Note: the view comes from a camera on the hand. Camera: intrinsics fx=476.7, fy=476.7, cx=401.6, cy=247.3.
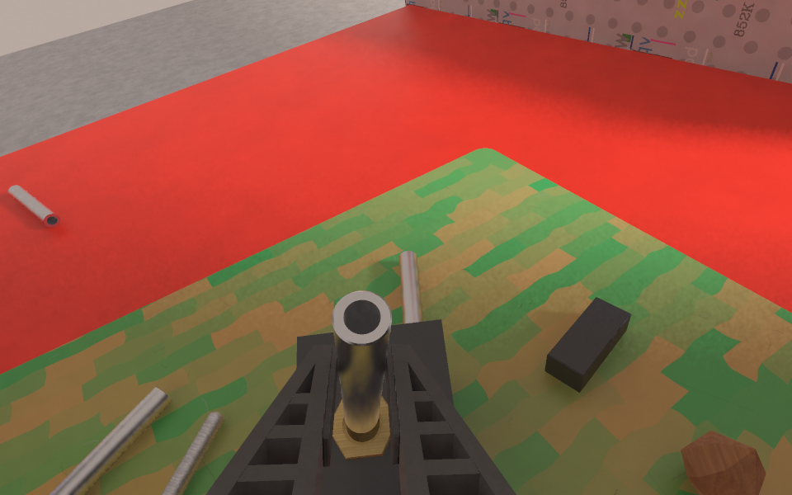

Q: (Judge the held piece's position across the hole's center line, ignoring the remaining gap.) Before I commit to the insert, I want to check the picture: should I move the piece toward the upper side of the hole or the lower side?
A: Move it toward the lower side in the picture.
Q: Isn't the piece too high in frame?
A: Yes
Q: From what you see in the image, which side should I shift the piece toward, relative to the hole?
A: The left
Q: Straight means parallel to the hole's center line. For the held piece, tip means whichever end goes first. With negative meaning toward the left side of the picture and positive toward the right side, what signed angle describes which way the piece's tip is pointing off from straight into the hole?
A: -9°
